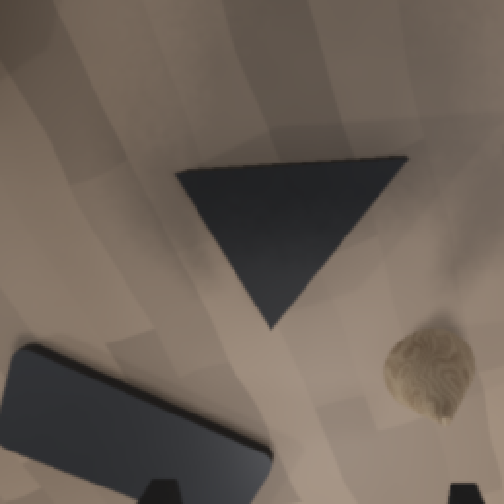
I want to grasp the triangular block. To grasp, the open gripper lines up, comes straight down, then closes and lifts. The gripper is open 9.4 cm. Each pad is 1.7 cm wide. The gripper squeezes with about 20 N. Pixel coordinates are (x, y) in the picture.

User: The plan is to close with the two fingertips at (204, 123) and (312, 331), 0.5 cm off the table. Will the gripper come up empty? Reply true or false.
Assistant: false
